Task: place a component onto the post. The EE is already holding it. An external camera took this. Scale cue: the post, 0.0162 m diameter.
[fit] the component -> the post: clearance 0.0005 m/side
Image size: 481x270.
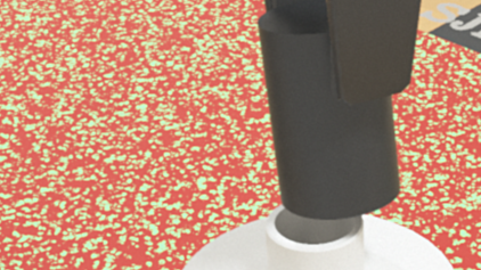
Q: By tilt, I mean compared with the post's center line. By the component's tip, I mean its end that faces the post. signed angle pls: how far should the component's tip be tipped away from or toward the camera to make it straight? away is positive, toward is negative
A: +9°

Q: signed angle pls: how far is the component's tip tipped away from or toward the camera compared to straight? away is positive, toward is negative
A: -9°

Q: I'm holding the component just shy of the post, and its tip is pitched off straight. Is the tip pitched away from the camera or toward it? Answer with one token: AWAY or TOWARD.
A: TOWARD

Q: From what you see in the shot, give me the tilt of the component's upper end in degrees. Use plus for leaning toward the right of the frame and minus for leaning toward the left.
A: -5°

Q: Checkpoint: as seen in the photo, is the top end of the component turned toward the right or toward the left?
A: left

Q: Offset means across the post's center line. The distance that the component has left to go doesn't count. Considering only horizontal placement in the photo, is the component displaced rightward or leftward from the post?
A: It's displaced rightward.

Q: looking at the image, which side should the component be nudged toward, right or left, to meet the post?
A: left

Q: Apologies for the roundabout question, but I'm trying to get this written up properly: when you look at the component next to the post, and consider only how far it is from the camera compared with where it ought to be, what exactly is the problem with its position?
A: It's too far from the camera

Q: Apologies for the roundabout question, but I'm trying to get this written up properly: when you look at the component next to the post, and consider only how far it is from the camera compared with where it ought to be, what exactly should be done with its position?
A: Move it closer to the camera
